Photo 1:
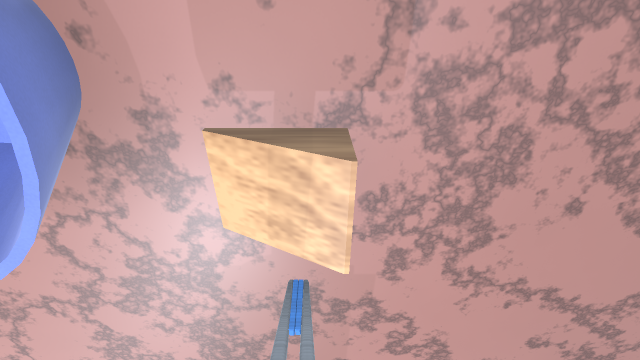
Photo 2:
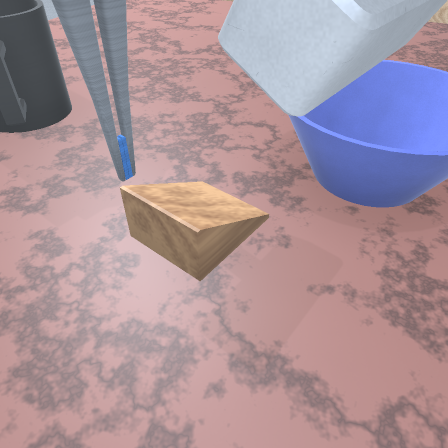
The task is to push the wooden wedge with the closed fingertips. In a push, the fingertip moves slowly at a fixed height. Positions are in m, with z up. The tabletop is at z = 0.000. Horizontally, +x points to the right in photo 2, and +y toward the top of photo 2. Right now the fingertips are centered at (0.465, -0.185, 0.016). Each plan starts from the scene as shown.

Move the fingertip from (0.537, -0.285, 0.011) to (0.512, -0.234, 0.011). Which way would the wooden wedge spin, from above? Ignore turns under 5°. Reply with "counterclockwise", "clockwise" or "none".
none

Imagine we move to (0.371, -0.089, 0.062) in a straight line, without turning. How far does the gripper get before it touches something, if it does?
About 0.130 m
